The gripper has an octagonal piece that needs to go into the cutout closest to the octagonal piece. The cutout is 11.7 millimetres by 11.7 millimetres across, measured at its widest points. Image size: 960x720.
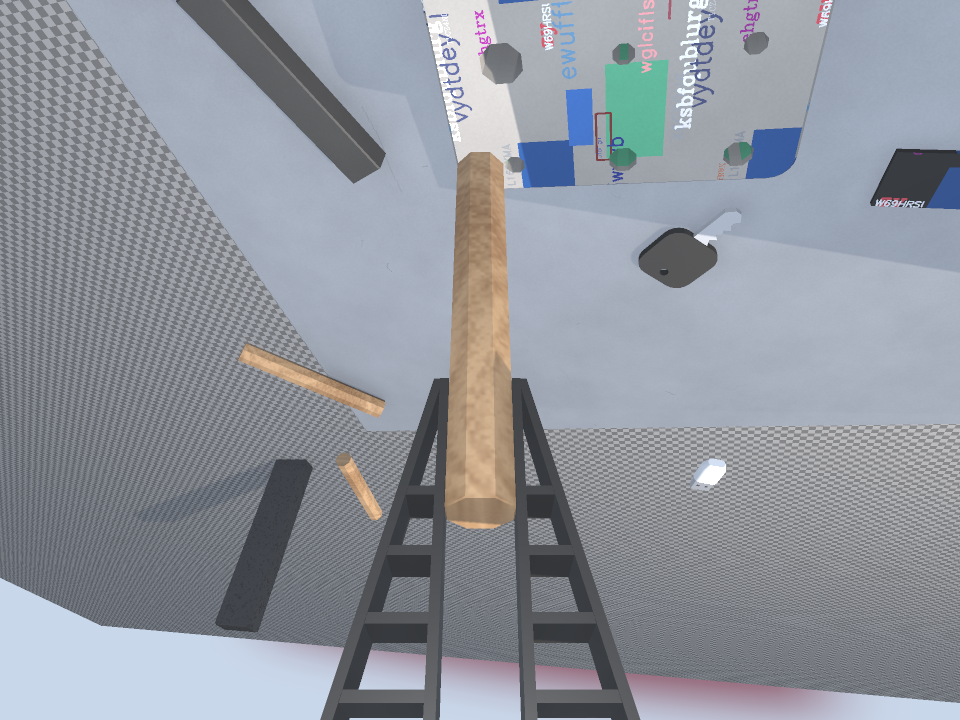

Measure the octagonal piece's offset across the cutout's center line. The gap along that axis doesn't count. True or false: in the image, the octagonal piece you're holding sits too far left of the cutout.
False
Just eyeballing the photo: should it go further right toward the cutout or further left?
It should go further left.
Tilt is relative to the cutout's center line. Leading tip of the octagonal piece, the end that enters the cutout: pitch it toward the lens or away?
Toward the lens
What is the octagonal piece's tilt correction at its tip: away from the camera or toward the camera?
The tip needs 3° toward the camera.
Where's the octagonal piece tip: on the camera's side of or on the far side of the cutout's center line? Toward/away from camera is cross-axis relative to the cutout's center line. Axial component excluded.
far side
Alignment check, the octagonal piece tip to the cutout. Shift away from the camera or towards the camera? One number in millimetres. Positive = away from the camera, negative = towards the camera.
-3.5
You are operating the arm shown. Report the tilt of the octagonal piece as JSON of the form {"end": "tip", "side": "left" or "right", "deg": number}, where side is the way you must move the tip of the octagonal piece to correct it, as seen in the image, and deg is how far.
{"end": "tip", "side": "right", "deg": 8}
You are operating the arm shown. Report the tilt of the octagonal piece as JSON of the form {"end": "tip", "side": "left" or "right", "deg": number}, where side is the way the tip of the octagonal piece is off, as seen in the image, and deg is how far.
{"end": "tip", "side": "left", "deg": 8}
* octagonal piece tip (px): (480, 171)
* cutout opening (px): (501, 64)
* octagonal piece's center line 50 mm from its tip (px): (480, 324)
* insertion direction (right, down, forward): [0.14, -0.78, 0.61]
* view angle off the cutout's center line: 29 degrees
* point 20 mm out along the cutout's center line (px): (491, 103)
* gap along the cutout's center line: 43.5 mm
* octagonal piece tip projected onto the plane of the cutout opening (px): (502, 76)
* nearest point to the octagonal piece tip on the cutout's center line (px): (478, 158)
